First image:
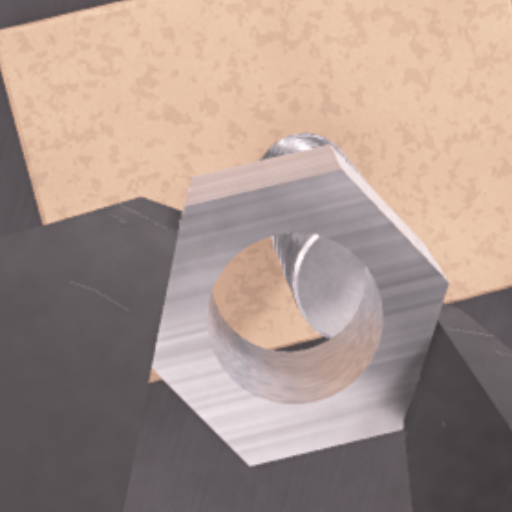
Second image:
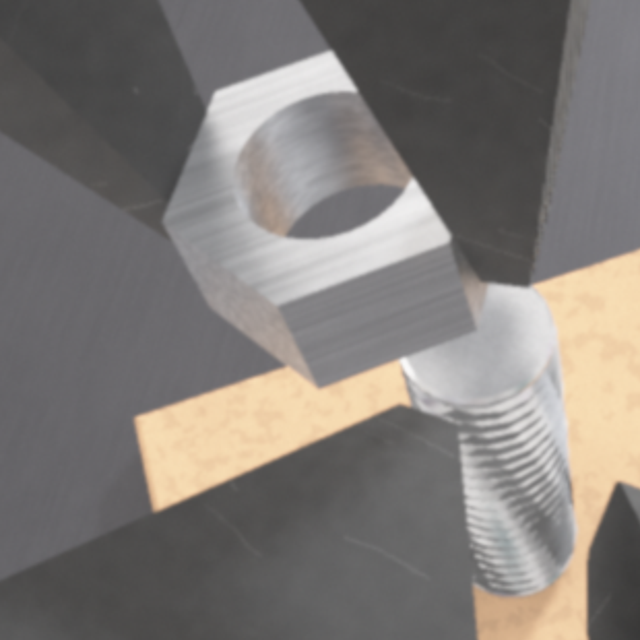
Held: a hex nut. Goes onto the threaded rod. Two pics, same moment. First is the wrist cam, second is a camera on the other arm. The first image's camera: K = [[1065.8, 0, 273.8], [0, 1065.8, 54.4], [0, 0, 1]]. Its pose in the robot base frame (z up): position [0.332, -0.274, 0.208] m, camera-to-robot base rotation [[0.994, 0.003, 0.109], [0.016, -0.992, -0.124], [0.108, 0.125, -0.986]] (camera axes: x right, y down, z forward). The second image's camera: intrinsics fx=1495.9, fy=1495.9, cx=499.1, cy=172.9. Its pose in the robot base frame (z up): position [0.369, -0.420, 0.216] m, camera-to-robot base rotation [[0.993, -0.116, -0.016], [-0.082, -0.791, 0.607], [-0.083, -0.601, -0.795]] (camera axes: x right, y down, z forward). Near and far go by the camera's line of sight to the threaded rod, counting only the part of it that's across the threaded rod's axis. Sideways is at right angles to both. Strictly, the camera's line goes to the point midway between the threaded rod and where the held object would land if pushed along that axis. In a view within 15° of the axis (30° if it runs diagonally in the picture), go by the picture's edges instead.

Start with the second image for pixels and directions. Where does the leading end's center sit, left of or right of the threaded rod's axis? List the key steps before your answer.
Leading end at (362, 253), threaded rod at (475, 332)
Gap along the axis ≈ 12.0 mm
Pushed straight on, it lands at (377, 307)
Its miss has a component of 90.3 px left
Scale that way ≈ 8.22 px/mm
Offset = 90.3 / 8.22 = 11.0 mm
=> Left
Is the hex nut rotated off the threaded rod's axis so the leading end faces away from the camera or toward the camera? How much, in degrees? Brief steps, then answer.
Leading end at (362, 253)
10 mm back along its center line: (341, 201)
If it were straight, that would be at (347, 203)
The difference has a component of 3.4 px away from the camera
At about 7.12 px/mm, that's 3.4 / 7.12 = 0.5 mm
Its back end leans asin(0.5 / 10) = 3° that way, so its leading end points toward the camera
=> 3° toward
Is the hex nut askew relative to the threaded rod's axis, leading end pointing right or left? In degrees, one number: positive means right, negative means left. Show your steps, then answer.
Leading end at (362, 253)
10 mm back along its center line: (341, 201)
If it were straight, that would be at (347, 203)
The difference has a component of 6.3 px left
At about 9.01 px/mm, that's 6.3 / 9.01 = 0.7 mm
Its back end leans asin(0.7 / 10) = 4° that way, so its leading end points right
=> 4
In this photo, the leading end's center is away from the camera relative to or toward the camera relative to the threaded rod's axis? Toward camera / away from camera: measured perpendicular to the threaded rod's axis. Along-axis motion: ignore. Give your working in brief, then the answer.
The second image: leading end at (362, 253), threaded rod at (475, 332)
The first image: leading end at (288, 276), threaded rod at (358, 281)
Let g be the gap along the axis, d the offset away from the second image's camera, and s the offset to the right in the second image
s ≈ -11.0 mm
In the second image it looks 11.4 mm out along the axis: 0.52 g + 0.85 d + 0.05 s = 11.4
In the first image it looks -5.0 mm out along the axis: 0.37 g - 0.86 d + 0.34 s = -5.0
Solving: g = 12.1 mm, d = 6.7 mm
=> Away
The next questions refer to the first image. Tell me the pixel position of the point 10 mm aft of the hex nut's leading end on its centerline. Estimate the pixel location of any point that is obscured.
(292, 300)
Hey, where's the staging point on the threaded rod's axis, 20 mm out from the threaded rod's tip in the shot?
(388, 334)
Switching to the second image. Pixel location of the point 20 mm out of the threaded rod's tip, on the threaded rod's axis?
(458, 238)
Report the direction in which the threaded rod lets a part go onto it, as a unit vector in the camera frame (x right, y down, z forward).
[0.08, 0.60, 0.79]
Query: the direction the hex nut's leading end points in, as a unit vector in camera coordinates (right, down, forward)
[0.16, 0.62, 0.77]
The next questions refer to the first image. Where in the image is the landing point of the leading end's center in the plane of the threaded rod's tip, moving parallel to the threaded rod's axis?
(278, 248)
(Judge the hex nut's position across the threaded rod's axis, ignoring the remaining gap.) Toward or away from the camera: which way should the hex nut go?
Away from the camera
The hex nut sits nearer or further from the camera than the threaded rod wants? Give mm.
Nearer, 9.6 mm.
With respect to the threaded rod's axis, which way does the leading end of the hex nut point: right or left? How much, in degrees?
3° right
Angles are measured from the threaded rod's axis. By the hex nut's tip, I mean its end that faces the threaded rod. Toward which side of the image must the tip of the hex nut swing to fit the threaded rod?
Left
